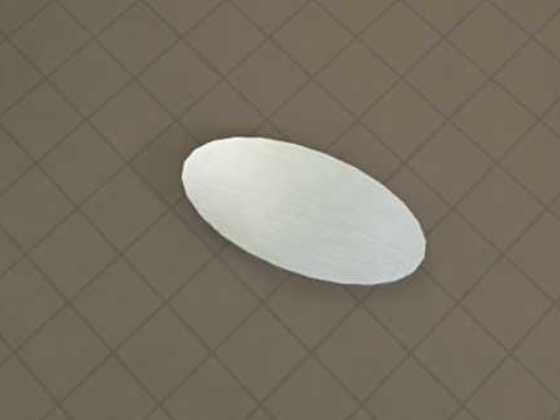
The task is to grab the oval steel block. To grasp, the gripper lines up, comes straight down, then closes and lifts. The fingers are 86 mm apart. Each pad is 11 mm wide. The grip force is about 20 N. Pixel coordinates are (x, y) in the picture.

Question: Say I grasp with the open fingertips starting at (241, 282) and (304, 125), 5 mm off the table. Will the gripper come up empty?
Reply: No
